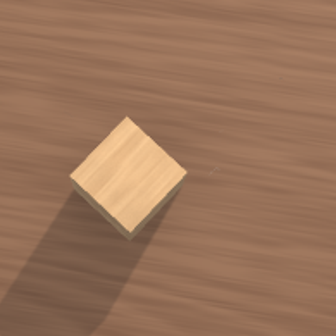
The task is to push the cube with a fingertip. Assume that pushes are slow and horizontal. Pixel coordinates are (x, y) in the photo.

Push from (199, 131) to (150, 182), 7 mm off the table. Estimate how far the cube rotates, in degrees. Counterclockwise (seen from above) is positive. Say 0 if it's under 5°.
-23
